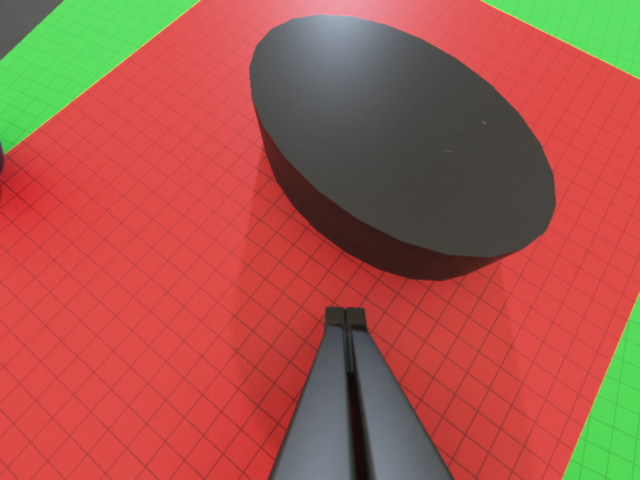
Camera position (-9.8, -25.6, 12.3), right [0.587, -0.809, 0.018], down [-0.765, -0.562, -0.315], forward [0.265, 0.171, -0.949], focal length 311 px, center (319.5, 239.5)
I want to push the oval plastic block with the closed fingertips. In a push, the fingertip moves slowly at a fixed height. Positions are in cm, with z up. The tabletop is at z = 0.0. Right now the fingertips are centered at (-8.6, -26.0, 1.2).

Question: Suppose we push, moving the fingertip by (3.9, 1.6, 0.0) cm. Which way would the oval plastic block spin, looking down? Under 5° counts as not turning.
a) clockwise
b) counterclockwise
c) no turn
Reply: c

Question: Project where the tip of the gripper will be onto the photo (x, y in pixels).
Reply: (366, 212)

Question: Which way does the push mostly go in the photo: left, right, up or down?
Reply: up

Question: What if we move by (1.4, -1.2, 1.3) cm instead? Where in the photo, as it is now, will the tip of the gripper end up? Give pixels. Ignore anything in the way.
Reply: (403, 302)

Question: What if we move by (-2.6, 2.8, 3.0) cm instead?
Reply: (202, 327)

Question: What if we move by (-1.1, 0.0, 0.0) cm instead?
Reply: (325, 346)
